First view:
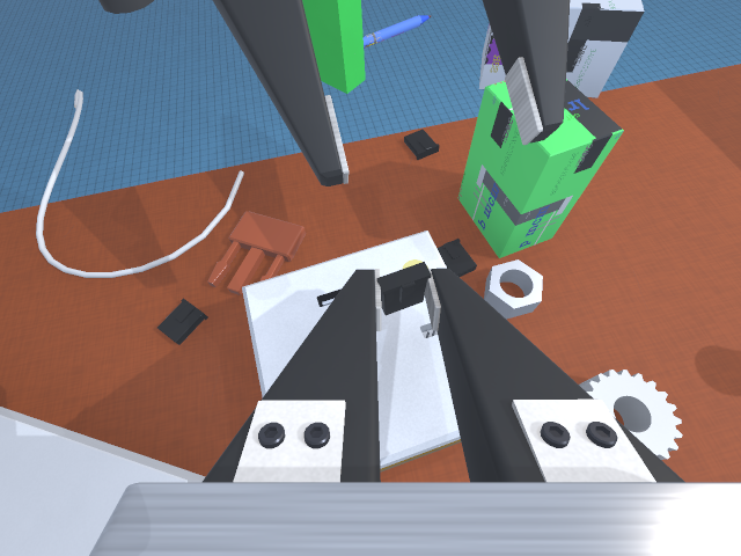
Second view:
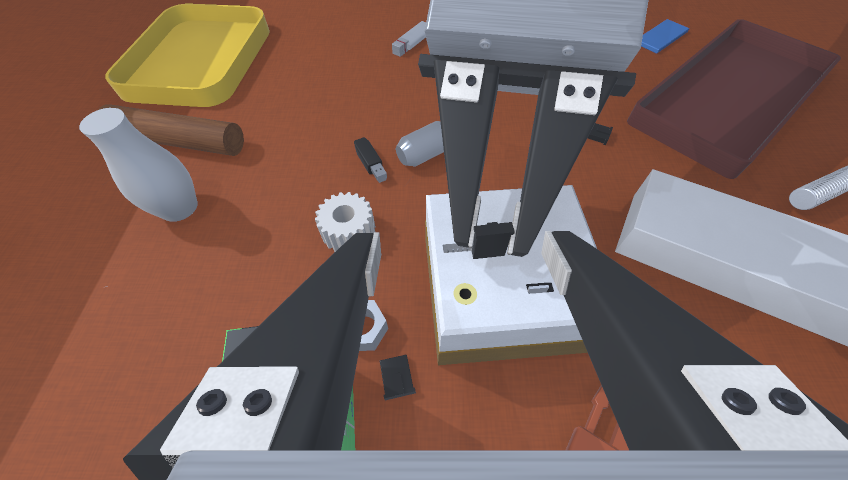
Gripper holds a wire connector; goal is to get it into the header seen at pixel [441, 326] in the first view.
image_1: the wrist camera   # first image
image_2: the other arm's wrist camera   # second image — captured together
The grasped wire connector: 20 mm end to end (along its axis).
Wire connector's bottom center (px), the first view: [401, 303]
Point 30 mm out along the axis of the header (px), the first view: [453, 290]
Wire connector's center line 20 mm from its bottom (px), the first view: [403, 277]
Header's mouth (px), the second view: [458, 247]
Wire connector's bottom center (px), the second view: [488, 253]
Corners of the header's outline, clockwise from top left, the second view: [442, 244], [472, 242], [474, 250], [443, 253]
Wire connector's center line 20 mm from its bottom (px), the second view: [494, 229]
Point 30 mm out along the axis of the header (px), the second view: [462, 211]
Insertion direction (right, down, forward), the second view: [0.01, 0.54, 0.84]
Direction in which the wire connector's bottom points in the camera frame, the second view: [0.01, 0.54, 0.84]
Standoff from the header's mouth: 9.2 mm
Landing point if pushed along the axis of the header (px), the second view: [485, 263]
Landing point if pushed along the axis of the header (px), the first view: [401, 313]
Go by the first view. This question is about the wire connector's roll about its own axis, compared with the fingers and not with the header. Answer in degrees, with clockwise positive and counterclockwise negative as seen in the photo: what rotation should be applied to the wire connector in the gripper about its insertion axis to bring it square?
+20°
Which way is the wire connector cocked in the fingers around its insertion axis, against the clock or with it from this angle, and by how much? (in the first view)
Against the clock, 20°
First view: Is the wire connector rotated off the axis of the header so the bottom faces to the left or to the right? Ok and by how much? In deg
0°
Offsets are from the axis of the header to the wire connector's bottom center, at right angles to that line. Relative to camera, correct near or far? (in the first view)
Near
